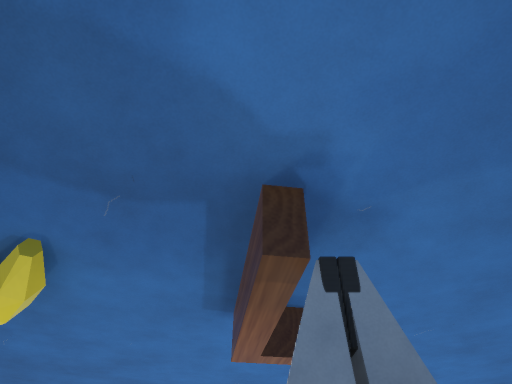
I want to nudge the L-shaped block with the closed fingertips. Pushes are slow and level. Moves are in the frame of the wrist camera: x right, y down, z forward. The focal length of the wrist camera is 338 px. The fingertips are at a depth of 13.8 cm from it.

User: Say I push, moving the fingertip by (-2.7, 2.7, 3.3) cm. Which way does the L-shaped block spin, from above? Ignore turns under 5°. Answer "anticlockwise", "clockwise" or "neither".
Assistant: anticlockwise

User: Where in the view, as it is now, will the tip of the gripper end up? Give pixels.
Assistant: (264, 306)

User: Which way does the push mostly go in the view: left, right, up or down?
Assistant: left

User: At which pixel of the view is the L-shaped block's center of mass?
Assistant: (268, 306)
